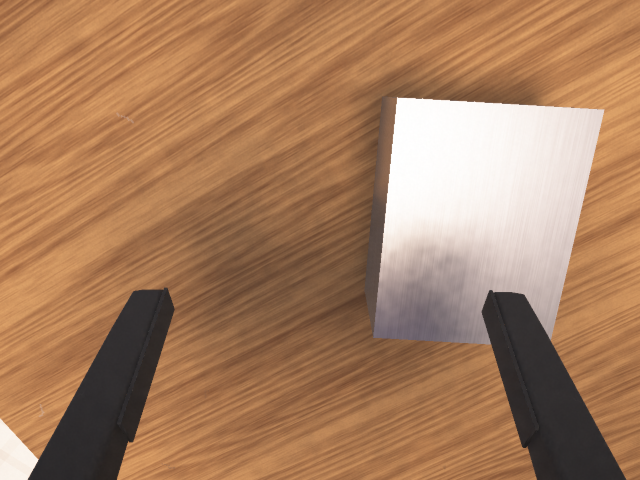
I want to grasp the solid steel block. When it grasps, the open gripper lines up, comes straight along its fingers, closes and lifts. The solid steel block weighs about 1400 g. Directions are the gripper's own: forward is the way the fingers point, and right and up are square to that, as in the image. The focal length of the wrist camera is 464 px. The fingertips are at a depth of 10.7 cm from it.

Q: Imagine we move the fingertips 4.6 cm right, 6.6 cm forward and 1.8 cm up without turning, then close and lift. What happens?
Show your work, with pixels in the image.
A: Open fingertips: [360, 94] and [597, 94]
Their height above the table: 2.7 cm
Way in: clear.
The fingers overlap it by 1.5 cm from their tips.
Width at the pads: 5.8 cm
Once gripped, the pads press on it head-on.
Weight: about 1400 g
Center of mass: [461, 216]
That's more twist than the pads can resist.
Answer: It swings in the fingers, since they grip too far from its center of mass.
